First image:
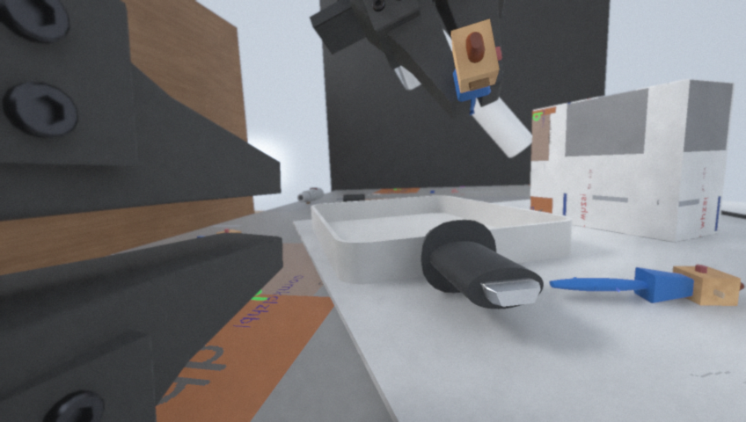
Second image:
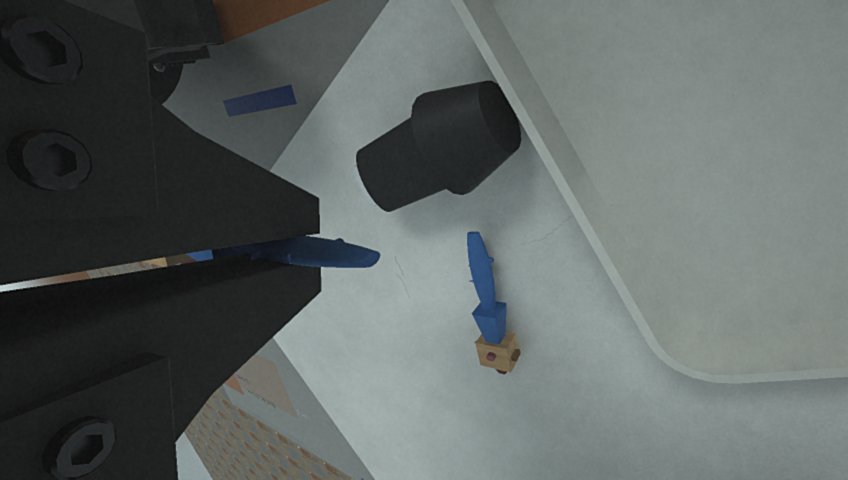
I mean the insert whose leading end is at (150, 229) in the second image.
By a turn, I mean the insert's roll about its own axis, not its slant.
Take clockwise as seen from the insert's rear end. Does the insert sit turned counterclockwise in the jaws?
yes
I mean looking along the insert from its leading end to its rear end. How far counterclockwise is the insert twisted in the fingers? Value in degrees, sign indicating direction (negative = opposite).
-10
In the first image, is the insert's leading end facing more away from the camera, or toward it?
toward
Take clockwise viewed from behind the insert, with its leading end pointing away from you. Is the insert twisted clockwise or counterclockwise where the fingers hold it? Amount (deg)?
counterclockwise, 10°
